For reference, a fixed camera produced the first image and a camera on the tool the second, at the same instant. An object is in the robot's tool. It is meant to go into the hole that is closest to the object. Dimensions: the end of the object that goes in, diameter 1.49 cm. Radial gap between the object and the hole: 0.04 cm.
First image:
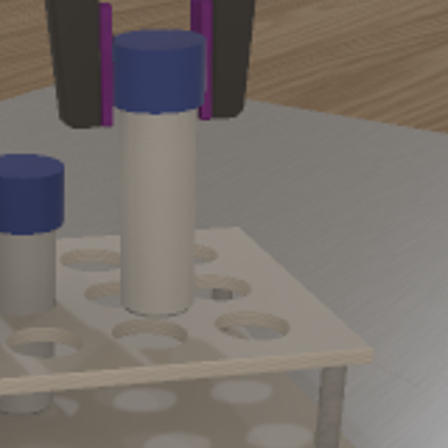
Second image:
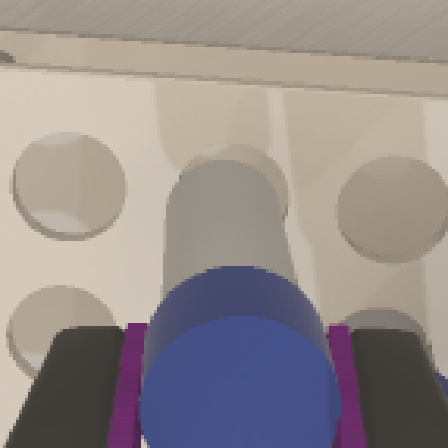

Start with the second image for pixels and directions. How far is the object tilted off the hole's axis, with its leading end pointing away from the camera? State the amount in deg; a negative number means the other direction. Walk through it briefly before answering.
Leading end at (222, 211)
50 mm back along its center line: (238, 388)
If it were straight, that would be at (214, 389)
The difference has a component of 1.4 px nearer to the camera
At about 10.0 px/mm, that's 1.4 / 10.0 = 0.1 mm
Its tail end leans asin(0.1 / 50) = 0° that way
Final answer: 0
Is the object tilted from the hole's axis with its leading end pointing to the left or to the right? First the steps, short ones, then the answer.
Leading end at (222, 211)
50 mm back along its center line: (238, 388)
If it were straight, that would be at (214, 389)
The difference has a component of 24.4 px to the right
At about 10.96 px/mm, that's 24.4 / 10.96 = 2.2 mm
Its tail end leans asin(2.2 / 50) = 3° that way, so its leading end points to the left
Final answer: left
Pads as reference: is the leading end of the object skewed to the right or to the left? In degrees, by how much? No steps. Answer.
left, 3°
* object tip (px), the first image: (157, 305)
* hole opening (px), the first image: (149, 333)
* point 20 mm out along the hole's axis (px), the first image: (154, 240)
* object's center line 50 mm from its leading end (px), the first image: (157, 60)
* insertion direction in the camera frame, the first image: [0.00, 0.93, 0.38]
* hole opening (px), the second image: (232, 199)
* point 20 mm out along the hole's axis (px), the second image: (230, 251)
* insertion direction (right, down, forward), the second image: [0.00, -0.26, 0.97]
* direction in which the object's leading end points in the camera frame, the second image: [-0.05, -0.26, 0.97]
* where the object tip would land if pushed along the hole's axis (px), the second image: (223, 196)
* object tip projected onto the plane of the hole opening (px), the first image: (155, 333)
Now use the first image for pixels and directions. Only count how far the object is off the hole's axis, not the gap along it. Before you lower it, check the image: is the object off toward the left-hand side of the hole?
No
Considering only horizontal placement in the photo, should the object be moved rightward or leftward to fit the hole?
It should be moved leftward.
